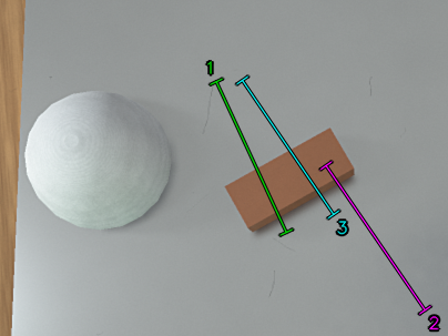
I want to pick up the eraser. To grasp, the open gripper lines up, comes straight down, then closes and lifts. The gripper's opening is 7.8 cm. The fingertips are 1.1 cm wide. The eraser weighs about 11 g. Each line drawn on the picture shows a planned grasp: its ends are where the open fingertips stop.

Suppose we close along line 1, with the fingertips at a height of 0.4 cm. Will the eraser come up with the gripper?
Yes
